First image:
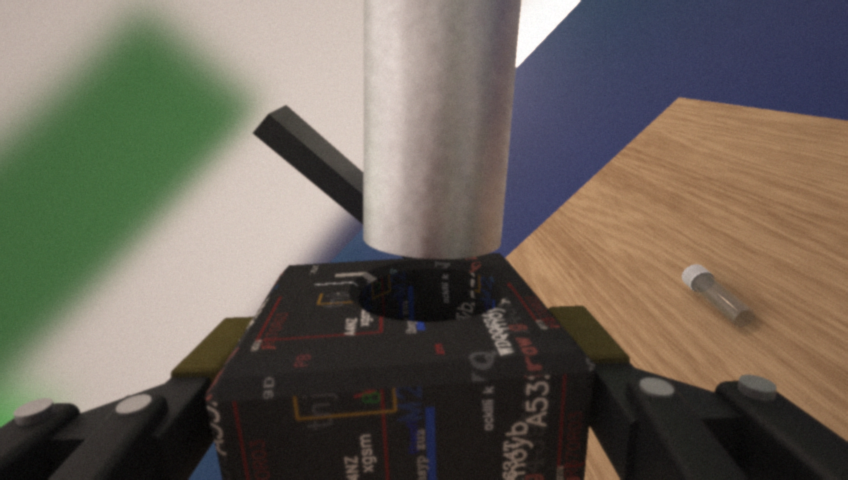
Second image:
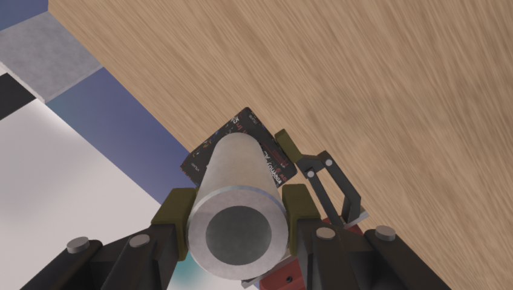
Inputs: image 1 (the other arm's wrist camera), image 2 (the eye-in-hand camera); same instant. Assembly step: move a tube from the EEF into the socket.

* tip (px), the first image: [432, 238]
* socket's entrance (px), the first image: [429, 285]
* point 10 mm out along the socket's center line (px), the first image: [428, 243]
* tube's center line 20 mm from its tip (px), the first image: [435, 151]
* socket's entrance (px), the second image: [241, 158]
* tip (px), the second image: [238, 156]
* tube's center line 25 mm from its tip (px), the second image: [238, 168]
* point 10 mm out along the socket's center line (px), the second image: [240, 163]
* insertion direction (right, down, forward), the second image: [-0.03, -0.26, 0.96]
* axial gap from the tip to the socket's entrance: 10.0 mm
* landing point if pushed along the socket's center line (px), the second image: [238, 152]
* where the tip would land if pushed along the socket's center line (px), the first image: [433, 277]

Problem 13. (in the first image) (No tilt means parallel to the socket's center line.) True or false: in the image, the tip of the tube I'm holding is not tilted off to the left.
False

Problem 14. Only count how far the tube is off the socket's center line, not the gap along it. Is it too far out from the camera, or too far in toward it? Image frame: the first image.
Too far out from the camera, 4.5 mm.

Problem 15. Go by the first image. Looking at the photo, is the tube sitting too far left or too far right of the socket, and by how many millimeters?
Too far right, 0.8 mm

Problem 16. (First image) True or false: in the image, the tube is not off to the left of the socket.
True

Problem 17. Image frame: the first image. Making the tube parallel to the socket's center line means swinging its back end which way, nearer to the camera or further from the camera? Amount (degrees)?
nearer, 1°
